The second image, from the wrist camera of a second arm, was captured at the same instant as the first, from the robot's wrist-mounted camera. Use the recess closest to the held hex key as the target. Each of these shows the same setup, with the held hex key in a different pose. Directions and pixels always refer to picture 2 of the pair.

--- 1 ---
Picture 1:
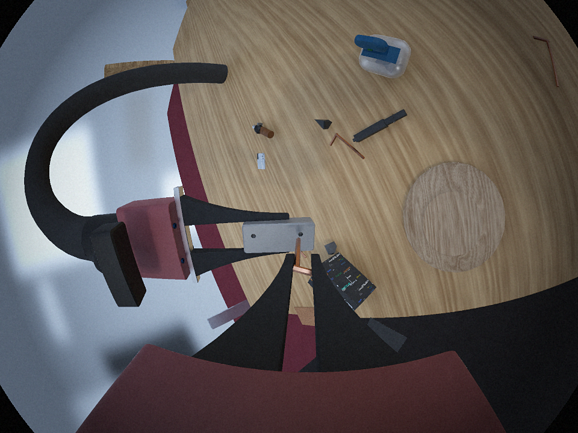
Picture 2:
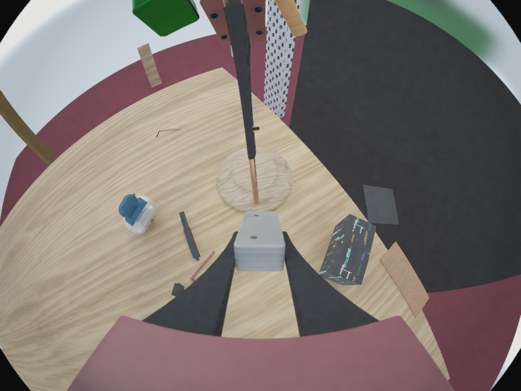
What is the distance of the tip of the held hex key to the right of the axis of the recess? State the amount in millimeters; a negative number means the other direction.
0.2

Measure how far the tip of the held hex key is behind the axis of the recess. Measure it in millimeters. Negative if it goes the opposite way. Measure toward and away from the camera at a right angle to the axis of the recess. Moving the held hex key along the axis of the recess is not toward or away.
-2.9

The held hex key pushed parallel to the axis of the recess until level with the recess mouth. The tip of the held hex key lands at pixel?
(256, 216)

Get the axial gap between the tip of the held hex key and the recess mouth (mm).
9.9 mm

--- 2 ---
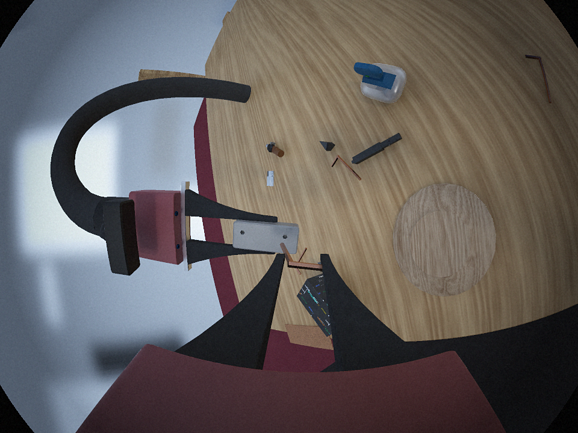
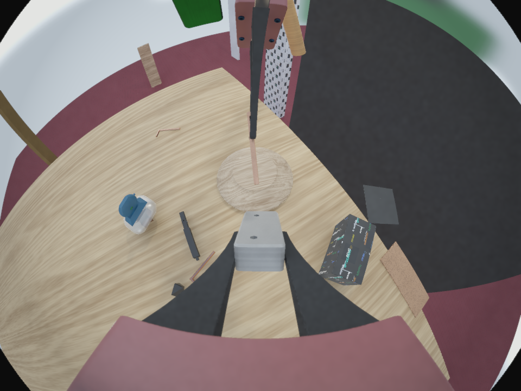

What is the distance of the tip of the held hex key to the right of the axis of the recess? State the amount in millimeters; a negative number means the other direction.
0.1

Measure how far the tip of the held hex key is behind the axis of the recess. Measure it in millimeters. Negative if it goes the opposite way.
-1.7

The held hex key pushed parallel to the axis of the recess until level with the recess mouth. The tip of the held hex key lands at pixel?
(256, 216)

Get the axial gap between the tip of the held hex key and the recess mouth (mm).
23.5 mm

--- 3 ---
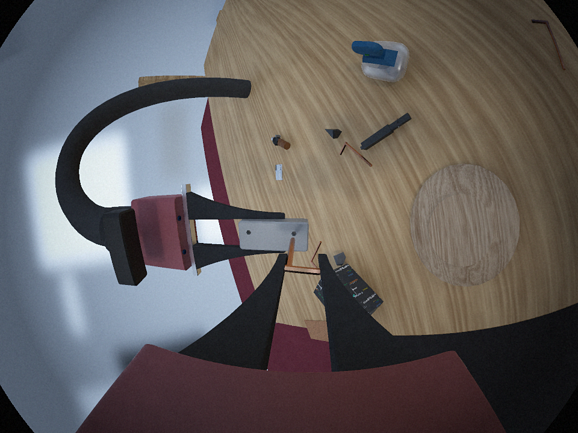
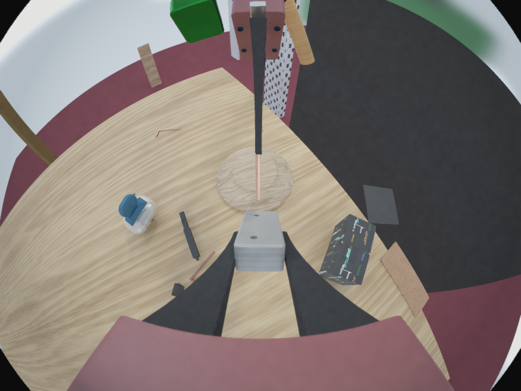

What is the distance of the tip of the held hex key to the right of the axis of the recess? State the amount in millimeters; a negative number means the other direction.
1.2

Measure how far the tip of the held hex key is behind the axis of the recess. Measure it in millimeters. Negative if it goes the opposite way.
-0.4

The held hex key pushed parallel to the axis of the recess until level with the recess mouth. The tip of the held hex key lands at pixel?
(258, 215)

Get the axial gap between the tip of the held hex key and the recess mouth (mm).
11.7 mm

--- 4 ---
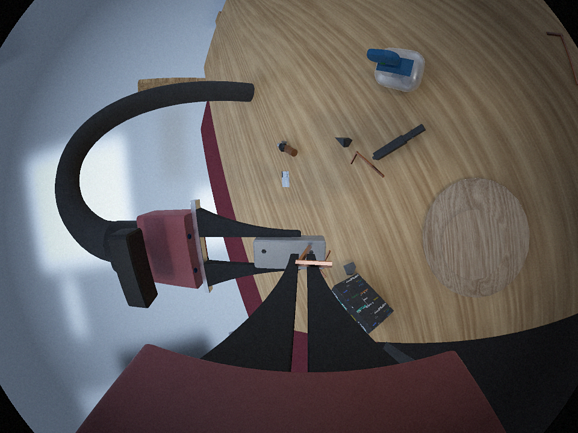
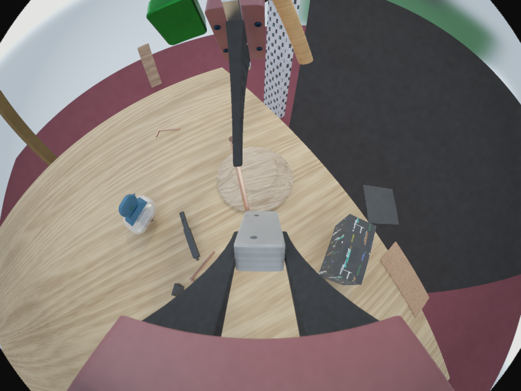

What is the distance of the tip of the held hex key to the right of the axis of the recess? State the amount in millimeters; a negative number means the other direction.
-6.7

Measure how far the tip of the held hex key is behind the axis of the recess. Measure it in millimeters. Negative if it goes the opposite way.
-1.0

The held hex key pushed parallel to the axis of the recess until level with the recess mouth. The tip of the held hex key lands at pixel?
(247, 215)

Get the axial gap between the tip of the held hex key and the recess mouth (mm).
4.5 mm

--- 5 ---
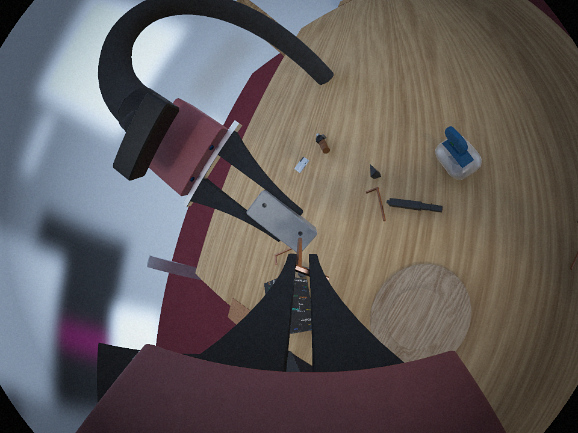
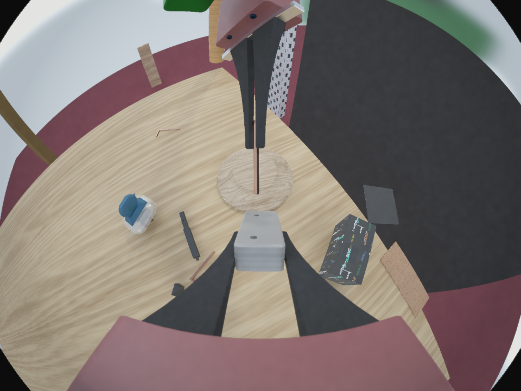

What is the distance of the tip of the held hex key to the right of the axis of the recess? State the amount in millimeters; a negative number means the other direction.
0.0

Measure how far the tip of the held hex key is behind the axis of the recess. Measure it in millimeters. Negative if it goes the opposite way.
0.1

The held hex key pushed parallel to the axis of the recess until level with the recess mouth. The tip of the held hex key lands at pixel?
(256, 215)

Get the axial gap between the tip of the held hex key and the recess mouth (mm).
16.0 mm

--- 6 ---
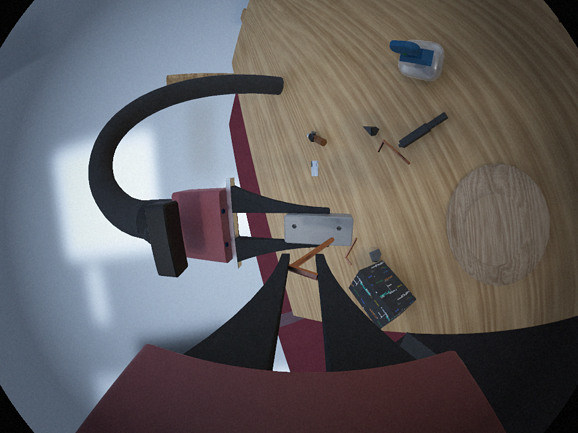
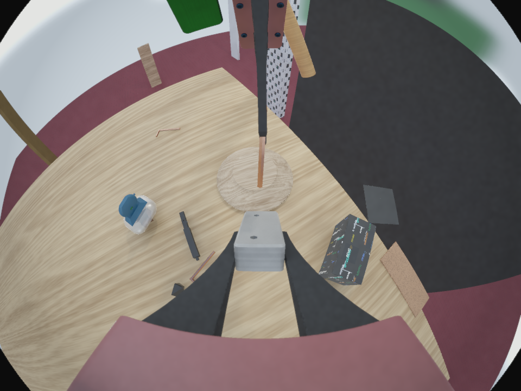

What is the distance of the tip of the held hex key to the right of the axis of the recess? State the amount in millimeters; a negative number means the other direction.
2.3

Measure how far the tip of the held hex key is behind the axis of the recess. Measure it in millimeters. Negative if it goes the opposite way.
-5.7

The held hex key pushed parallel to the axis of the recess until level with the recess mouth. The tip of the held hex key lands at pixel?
(259, 217)

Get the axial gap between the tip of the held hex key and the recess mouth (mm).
22.6 mm
